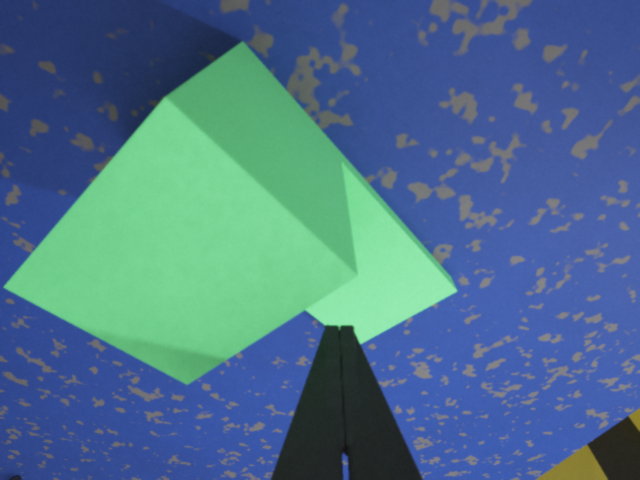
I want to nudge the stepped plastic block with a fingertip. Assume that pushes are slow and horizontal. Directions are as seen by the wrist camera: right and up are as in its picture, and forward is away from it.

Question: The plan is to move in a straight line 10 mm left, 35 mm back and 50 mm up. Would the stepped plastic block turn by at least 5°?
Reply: Yes.
